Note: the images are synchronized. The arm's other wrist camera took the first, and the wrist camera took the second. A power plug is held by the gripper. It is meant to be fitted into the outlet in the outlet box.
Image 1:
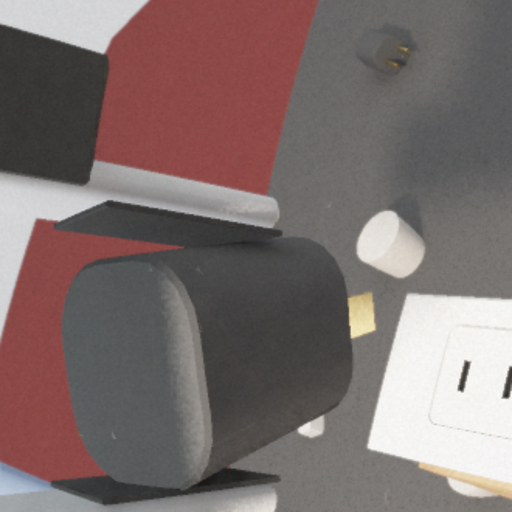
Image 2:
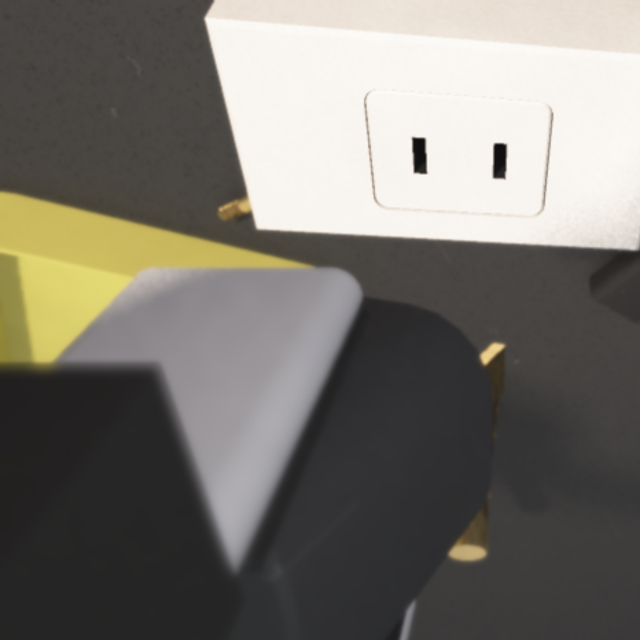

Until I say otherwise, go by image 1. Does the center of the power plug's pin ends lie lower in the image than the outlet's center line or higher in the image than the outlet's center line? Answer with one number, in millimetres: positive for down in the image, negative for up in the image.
-0.8

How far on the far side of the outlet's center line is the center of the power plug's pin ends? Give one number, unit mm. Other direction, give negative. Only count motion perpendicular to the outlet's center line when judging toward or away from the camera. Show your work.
Image 1: leading end at [339, 312], outlet at [486, 379]
Image 2: leading end at [453, 358], outlet at [460, 158]
Let g be the gap along the axis, d the offset away from image 1's camera, and s the offset downward in image 1
s ≈ -0.8 mm
In image 1 it looks 28.3 mm out along the axis: 0.66 g + 0.75 d = 28.3
In image 2 it looks 1.7 mm across the axis (right is positive): 0.99 d + 0.11 s = 1.7
Solving: g = 40.8 mm, d = 1.8 mm
Answer: 1.8

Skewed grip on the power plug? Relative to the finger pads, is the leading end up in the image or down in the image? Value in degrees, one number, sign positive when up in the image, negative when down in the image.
12

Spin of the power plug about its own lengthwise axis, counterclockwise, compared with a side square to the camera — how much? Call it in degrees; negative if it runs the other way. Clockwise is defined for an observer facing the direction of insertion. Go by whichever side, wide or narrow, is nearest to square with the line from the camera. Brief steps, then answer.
Across its leading end, its midline runs from [337, 293] to [340, 330]
Square to the camera, that would run from [334, 294] to [343, 329]
So it's rolled about 11° clockwise
Answer: -11

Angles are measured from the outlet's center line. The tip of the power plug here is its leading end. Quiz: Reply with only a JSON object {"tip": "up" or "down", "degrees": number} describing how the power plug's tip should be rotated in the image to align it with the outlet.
{"tip": "down", "degrees": 19}

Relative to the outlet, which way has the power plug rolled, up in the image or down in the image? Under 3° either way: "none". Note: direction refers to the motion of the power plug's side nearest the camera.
Up

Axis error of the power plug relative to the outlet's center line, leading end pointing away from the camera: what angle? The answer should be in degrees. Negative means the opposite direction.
27
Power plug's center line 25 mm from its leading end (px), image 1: [253, 337]
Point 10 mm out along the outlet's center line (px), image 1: [455, 366]
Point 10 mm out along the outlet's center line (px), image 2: [456, 198]
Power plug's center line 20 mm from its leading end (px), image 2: [372, 427]
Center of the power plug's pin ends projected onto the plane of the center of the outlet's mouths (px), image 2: [469, 165]
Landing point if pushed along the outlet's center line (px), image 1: [481, 373]

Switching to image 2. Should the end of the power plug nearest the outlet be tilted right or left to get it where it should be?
left

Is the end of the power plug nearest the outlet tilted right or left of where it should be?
right
